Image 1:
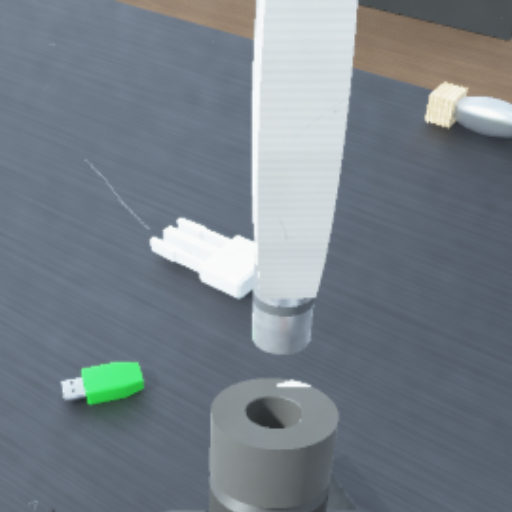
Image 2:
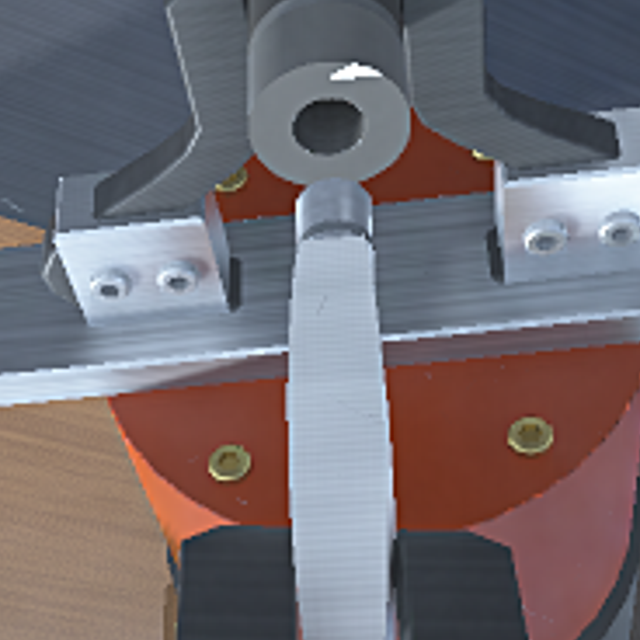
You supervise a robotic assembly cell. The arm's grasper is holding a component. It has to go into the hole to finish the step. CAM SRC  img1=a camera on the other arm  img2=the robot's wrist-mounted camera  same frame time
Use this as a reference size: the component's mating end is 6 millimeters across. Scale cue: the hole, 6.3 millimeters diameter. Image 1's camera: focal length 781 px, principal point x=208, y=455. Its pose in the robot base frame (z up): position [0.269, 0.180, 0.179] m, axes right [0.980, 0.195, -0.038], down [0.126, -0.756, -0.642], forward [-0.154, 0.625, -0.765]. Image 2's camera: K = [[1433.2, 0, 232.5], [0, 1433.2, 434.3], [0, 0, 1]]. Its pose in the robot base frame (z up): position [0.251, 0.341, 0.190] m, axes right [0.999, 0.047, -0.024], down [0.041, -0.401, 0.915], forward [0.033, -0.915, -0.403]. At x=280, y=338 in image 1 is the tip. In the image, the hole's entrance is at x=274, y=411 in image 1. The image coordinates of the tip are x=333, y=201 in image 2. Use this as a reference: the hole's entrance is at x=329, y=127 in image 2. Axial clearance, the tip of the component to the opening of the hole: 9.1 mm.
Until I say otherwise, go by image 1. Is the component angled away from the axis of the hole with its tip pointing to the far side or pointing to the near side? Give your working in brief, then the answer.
Tip at x=280, y=338
20 mm back along its center line: x=294, y=143
If it were straight, that would be at x=296, y=136
The difference has a component of 5.7 px to the near side
At about 3.23 px/mm, that's 5.7 / 3.23 = 1.8 mm
Its back end leans asin(1.8 / 20) = 5° that way, so its tip points to the far side
=> far side

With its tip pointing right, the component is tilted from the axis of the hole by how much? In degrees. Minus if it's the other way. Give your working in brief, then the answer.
Tip at x=280, y=338
20 mm back along its center line: x=294, y=143
If it were straight, that would be at x=296, y=136
The difference has a component of 1.5 px left
At about 11.54 px/mm, that's 1.5 / 11.54 = 0.1 mm
Its back end leans asin(0.1 / 20) = 0° that way
=> 0

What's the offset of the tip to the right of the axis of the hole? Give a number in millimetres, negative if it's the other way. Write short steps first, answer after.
Tip at x=280, y=338, hole at x=274, y=411
Gap along the axis ≈ 9.1 mm
Pushed straight in, it lands at x=275, y=411
Its miss has a component of 0.8 px right
Scale that way ≈ 9.1 px/mm
Offset = 0.8 / 9.1 = 0.1 mm
=> 0.1

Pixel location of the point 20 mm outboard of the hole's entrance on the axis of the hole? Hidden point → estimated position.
x=287, y=236

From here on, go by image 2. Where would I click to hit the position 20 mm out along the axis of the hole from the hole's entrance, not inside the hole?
x=337, y=299

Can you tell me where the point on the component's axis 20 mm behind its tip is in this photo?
x=340, y=404

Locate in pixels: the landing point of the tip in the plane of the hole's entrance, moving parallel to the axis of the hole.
x=330, y=127
